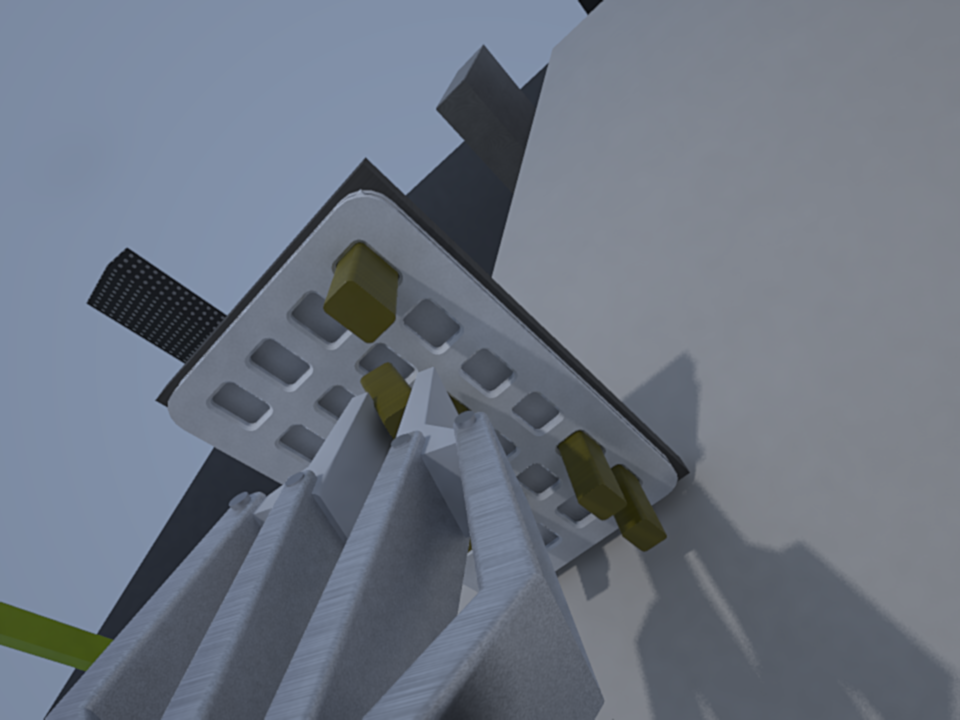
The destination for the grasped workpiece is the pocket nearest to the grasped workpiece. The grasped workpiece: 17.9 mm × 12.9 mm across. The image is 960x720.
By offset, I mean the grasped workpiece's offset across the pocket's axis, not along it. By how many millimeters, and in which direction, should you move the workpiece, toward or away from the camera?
1.4 mm toward the camera
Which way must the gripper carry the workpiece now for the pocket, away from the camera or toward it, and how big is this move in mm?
Toward the camera, 1.4 mm.
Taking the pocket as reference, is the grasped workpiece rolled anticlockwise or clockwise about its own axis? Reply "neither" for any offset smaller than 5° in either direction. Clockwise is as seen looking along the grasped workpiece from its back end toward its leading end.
clockwise
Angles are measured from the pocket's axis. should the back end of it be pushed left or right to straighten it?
left
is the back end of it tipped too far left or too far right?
right
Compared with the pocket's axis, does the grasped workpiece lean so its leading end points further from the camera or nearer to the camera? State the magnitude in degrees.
further, 14°
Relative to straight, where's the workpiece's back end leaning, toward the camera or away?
It's leaning toward the camera.
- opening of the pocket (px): (386, 369)
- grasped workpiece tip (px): (386, 389)
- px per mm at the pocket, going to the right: 2.7
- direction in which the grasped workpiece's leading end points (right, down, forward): [-0.39, -0.30, 0.87]
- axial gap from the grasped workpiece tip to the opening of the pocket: 10.9 mm
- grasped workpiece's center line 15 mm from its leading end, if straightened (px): (384, 414)
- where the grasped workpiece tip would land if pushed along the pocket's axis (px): (387, 372)
